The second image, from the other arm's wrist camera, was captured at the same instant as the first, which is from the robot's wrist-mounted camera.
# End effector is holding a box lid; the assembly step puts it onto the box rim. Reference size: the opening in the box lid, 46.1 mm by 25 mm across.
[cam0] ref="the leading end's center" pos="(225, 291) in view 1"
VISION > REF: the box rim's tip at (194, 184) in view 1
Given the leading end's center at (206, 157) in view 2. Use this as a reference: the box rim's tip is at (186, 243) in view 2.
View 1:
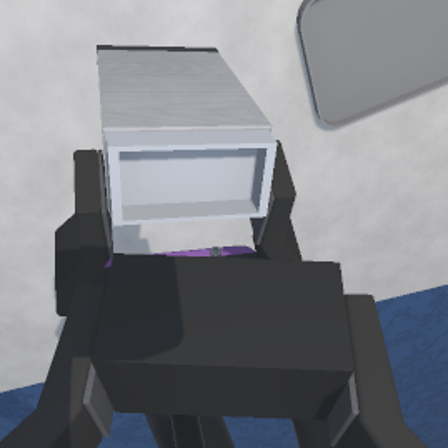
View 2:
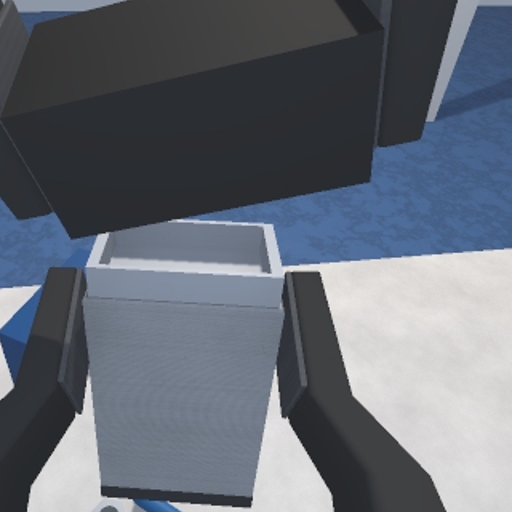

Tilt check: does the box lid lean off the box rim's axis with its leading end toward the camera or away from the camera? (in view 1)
Toward
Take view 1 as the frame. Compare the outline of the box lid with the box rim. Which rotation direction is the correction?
Clockwise
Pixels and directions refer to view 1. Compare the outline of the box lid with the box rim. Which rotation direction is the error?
Counterclockwise
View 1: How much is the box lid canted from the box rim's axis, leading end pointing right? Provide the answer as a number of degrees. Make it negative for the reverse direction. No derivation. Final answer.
18
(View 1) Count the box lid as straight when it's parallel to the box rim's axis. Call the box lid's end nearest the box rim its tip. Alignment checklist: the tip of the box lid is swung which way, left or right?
right
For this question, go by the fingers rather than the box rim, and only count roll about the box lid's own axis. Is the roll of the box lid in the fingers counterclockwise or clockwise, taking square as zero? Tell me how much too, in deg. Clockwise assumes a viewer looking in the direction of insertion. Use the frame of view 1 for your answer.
0°
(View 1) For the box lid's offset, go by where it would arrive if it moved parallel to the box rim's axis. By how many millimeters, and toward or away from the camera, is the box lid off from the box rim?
14.8 mm away from the camera.
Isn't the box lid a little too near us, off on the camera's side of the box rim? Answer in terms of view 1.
No
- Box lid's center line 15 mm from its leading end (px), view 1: (223, 347)
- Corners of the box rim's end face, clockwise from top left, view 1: (107, 146), (277, 142), (266, 216), (113, 225)
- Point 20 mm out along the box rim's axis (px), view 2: (189, 169)
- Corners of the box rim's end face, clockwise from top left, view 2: (105, 215), (272, 224), (284, 277), (85, 267)
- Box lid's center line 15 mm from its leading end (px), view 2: (191, 89)
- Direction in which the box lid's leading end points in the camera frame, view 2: [0.22, 0.67, 0.71]
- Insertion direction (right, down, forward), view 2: [-0.02, 0.86, 0.50]
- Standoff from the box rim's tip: 28.9 mm
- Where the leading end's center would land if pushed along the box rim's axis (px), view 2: (199, 279)
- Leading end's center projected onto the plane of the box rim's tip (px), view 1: (204, 227)
